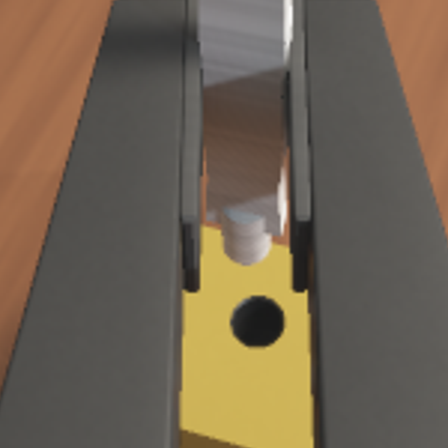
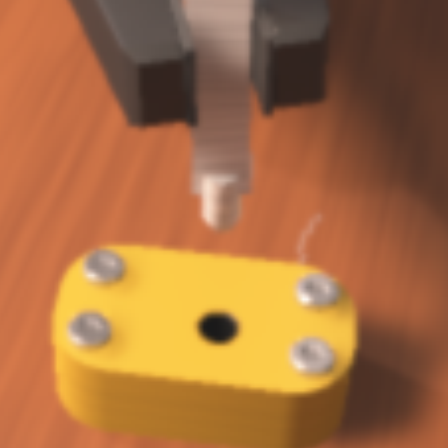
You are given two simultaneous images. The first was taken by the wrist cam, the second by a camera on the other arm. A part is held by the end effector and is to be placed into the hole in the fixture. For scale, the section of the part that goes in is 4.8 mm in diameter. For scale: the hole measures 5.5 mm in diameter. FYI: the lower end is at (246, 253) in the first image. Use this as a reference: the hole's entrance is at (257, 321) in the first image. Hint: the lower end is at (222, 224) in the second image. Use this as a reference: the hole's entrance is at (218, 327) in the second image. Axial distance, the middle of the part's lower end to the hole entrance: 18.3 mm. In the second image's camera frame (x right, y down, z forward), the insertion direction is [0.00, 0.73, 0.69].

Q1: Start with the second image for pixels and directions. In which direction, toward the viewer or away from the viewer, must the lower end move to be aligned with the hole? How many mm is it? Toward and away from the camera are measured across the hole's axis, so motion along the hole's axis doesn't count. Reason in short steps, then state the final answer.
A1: The second image: lower end at (222, 224), hole at (218, 327)
The first image: lower end at (246, 253), hole at (257, 321)
Let g be the gap along the axis, d the offset away from the second image's camera, and s the offset to the right in the second image
s ≈ -0.2 mm
In the second image it looks 13.1 mm out along the axis: 0.63 g + 0.78 d = 13.1
In the first image it looks 6.4 mm out along the axis: 0.45 g - 0.85 d + 0.29 s = 6.4
Solving: g = 18.2 mm, d = 2.1 mm
Answer: toward, 2.1 mm
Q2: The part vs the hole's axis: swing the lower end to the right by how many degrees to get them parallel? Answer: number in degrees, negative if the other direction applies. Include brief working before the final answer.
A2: Lower end at (222, 224)
30 mm back along its center line: (219, 42)
If it were straight, that would be at (233, 41)
The difference has a component of 14.5 px to the left
At about 8.9 px/mm, that's 14.5 / 8.9 = 1.6 mm
Its rear end leans asin(1.6 / 30) = 3° that way, so its lower end points to the right
Answer: -3
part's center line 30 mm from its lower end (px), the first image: (245, 76)
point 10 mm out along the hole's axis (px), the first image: (252, 275)
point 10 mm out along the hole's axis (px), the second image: (221, 279)
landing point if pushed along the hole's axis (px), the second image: (217, 316)
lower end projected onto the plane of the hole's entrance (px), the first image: (255, 339)
